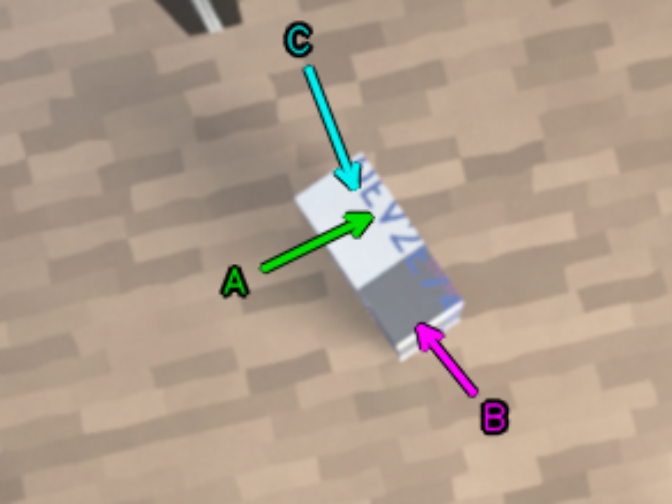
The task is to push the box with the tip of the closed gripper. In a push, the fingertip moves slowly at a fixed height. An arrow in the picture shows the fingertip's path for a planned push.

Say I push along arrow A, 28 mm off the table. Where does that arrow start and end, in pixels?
From [264, 268] to [368, 217]

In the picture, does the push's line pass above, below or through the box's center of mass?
Above it

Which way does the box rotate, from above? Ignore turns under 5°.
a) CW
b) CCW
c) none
a
